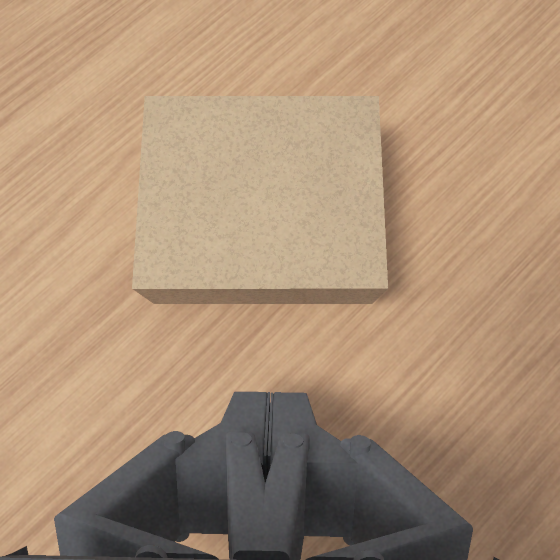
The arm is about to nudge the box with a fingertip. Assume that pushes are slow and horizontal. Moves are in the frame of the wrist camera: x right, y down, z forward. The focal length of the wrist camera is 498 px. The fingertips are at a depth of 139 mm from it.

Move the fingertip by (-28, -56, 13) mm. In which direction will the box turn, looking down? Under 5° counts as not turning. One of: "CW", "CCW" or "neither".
CW
